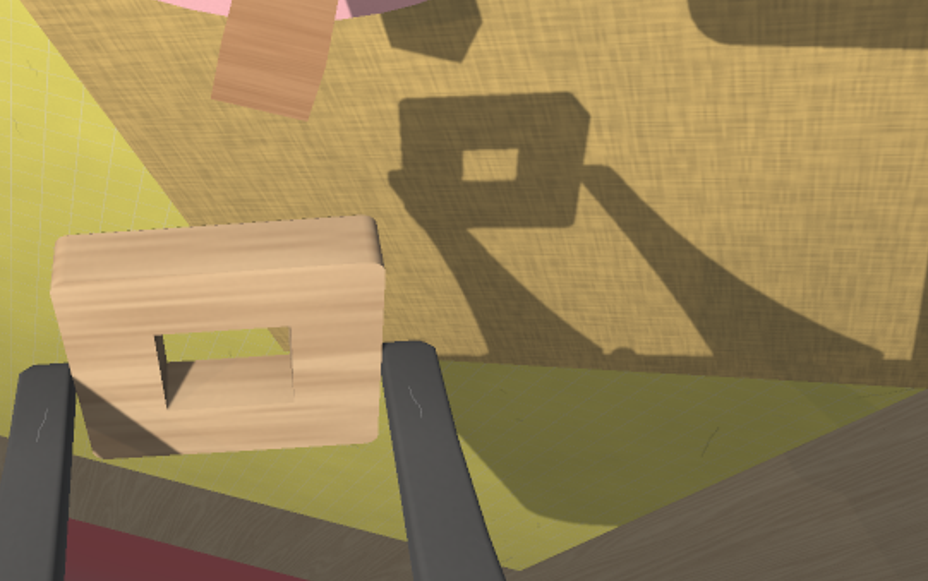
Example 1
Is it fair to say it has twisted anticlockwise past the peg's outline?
Yes

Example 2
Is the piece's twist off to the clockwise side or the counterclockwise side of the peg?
counterclockwise

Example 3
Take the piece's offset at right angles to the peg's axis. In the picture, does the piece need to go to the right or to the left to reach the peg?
It needs to go to the left.

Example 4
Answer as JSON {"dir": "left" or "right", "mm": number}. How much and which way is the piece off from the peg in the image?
{"dir": "right", "mm": 1.4}

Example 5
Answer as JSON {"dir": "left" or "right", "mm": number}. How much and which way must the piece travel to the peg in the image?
{"dir": "left", "mm": 1.4}

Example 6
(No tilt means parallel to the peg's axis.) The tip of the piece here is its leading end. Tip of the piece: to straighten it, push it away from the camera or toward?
Toward

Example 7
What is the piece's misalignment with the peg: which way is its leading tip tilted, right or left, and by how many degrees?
Left, 12.0 degrees

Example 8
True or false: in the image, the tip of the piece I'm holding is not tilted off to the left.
False

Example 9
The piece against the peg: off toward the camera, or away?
toward the camera
